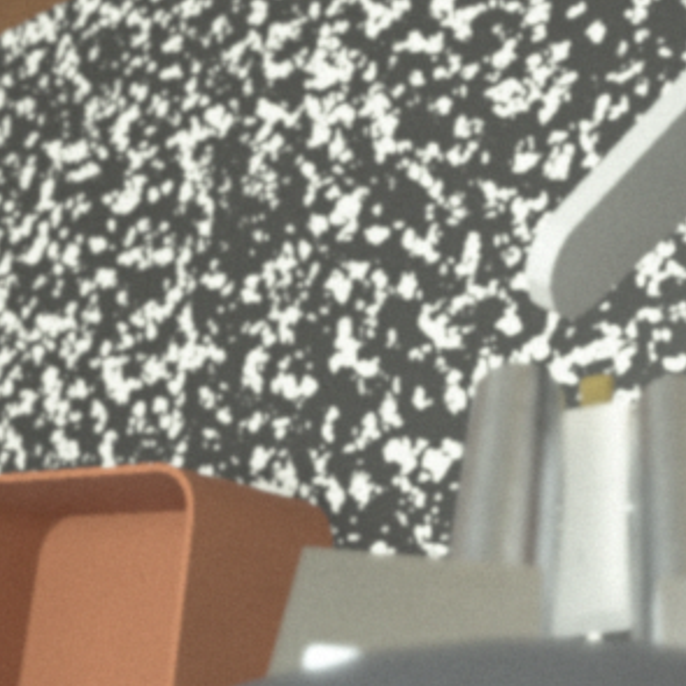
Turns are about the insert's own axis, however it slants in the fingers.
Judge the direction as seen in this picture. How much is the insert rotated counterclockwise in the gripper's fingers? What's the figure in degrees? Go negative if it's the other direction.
+17.1

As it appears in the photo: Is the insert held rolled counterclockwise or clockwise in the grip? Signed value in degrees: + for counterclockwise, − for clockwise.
+17.1

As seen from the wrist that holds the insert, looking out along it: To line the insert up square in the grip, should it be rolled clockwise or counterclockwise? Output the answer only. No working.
clockwise
